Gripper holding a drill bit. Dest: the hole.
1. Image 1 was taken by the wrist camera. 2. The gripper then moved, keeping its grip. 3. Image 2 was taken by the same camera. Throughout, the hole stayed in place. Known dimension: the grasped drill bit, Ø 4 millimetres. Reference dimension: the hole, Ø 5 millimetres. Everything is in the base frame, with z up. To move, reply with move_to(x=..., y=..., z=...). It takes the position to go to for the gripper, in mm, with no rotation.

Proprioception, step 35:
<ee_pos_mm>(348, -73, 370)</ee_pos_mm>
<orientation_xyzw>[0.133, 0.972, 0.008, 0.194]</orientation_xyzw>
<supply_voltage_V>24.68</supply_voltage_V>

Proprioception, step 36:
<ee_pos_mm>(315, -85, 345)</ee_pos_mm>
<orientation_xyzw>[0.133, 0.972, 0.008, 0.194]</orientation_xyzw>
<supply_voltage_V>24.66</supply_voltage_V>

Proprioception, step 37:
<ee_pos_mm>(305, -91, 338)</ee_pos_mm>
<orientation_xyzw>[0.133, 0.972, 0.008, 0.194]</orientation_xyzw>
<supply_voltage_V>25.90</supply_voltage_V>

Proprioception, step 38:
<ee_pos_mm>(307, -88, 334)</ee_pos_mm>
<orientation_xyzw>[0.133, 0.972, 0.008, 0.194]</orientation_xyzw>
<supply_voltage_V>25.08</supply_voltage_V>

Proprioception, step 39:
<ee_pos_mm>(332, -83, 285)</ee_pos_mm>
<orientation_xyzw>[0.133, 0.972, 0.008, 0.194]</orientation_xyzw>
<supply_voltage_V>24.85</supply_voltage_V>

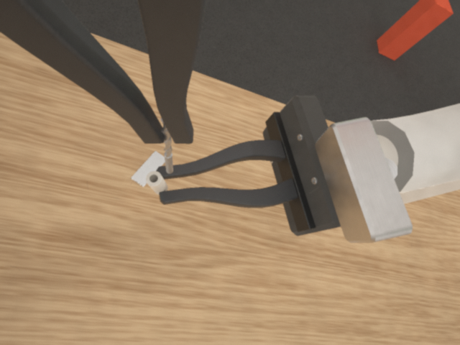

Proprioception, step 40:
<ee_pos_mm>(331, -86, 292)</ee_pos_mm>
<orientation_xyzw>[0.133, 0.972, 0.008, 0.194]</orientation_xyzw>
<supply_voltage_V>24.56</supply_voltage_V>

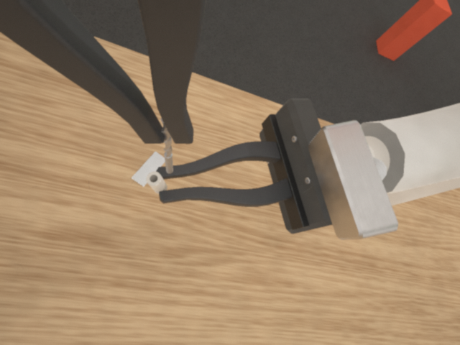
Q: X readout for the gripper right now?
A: 331 mm

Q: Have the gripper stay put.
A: move_to(x=331, y=-86, z=292)

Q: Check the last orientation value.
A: [0.133, 0.972, 0.008, 0.194]
